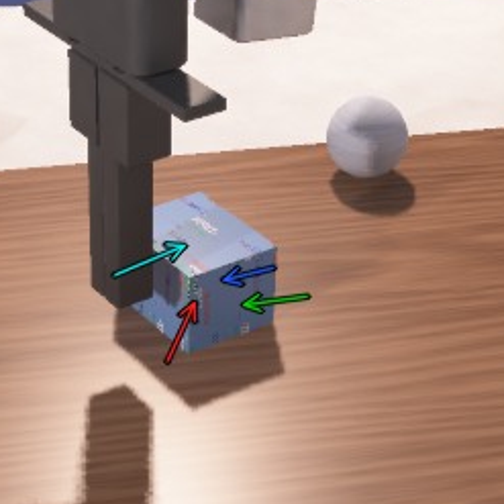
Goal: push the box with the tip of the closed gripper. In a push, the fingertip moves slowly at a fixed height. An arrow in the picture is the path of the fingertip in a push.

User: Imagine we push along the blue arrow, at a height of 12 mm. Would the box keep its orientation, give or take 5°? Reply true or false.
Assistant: true
